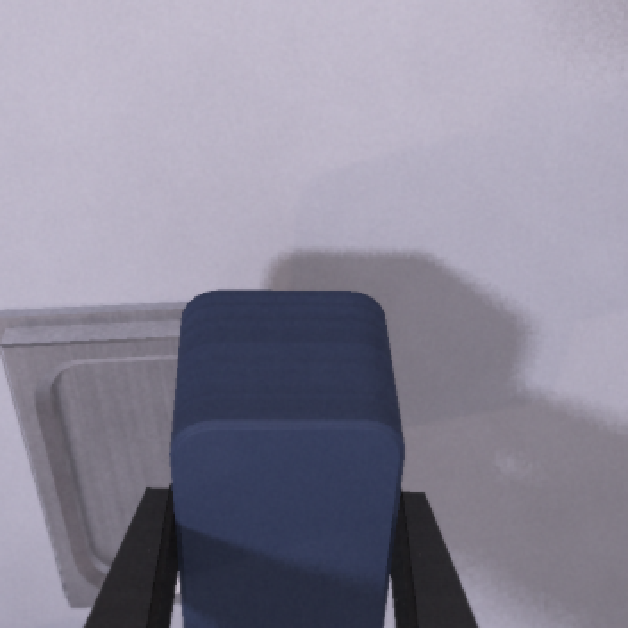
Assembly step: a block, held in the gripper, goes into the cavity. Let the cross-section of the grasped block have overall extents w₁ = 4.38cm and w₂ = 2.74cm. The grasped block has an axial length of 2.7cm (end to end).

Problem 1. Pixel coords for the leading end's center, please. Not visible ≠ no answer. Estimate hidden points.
[282, 412]

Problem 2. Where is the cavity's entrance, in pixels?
[159, 484]

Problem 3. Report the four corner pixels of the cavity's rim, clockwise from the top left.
[39, 372], [236, 363], [261, 581], [92, 589]

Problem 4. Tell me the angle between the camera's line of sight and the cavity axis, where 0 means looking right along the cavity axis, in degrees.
40 deg

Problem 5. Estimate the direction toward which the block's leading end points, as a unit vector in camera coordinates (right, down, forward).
[-0.06, -0.67, 0.74]

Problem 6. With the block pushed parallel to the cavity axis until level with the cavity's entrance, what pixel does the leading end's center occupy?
[283, 366]

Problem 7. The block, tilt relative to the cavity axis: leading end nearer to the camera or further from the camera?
nearer

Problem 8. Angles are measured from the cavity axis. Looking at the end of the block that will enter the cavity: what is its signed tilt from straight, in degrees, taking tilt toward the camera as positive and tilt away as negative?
5°

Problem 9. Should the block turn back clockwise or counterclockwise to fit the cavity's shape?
counterclockwise

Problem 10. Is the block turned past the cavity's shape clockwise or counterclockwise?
clockwise

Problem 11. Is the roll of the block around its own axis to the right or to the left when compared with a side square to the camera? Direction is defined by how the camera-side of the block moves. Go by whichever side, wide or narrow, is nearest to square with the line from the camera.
right

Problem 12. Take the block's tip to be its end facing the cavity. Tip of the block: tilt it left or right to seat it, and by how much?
Right by 3°

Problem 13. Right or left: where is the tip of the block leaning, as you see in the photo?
left

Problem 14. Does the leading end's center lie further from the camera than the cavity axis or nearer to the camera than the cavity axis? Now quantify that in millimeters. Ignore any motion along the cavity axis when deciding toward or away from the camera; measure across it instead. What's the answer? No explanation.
nearer, 26.1 mm

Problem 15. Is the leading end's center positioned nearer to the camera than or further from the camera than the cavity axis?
nearer

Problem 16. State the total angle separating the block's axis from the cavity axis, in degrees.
6 deg
